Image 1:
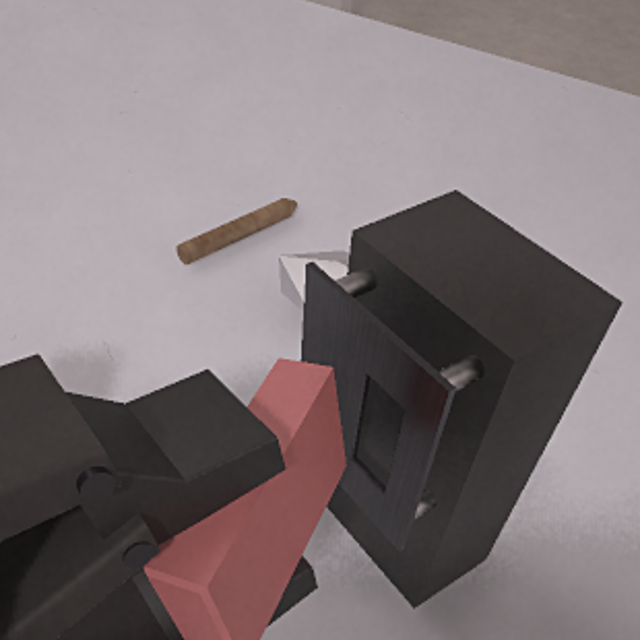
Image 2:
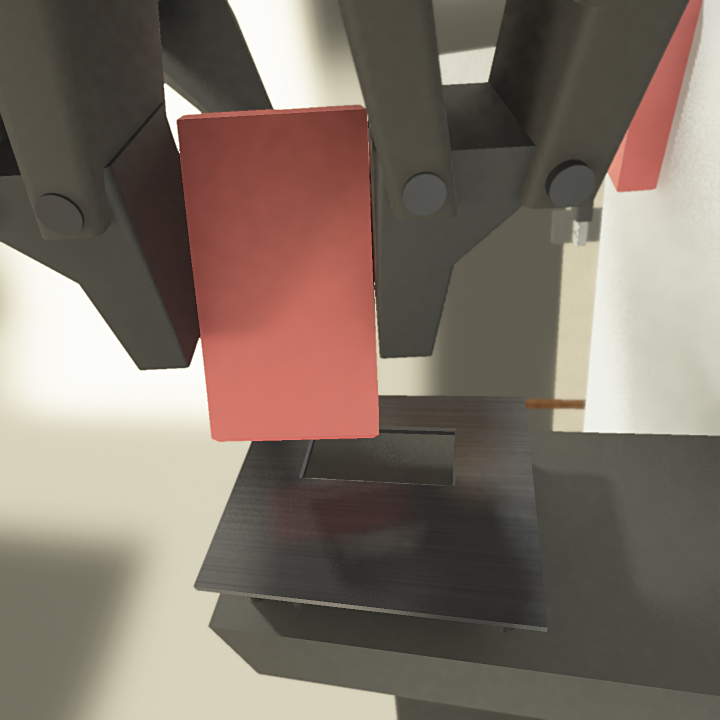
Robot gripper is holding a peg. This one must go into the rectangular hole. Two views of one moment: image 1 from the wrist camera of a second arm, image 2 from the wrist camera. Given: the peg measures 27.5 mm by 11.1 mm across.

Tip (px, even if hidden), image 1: x=316, y=411
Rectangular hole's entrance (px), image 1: x=374, y=437
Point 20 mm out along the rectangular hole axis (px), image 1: x=300, y=477
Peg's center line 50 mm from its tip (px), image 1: x=196, y=624
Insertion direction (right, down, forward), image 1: [0.82, -0.44, 0.36]
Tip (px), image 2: x=300, y=429
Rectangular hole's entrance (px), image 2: x=378, y=452
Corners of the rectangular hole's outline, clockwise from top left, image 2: x=316, y=426, x=454, y=430, x=452, y=484, x=301, y=476
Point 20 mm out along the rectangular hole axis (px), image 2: x=362, y=381
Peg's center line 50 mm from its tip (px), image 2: x=278, y=121
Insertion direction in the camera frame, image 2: [0.16, 0.73, 0.67]
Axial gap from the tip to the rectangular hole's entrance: 13.0 mm
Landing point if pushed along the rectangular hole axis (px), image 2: x=317, y=472
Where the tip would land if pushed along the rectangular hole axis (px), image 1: x=366, y=386
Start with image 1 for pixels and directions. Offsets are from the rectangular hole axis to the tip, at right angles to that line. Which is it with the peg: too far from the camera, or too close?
Too close to the camera, 6.9 mm.
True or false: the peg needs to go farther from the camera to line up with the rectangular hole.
True
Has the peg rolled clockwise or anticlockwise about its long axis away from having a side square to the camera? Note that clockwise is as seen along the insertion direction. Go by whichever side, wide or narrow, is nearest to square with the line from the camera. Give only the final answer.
Anticlockwise
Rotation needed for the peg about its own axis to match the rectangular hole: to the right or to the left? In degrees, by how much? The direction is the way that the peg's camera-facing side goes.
Right, 11 degrees
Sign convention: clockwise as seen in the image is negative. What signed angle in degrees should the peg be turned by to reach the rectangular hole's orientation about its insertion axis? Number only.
-11
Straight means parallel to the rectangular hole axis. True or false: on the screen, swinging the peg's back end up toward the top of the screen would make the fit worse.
False
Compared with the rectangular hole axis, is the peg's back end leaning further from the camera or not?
No
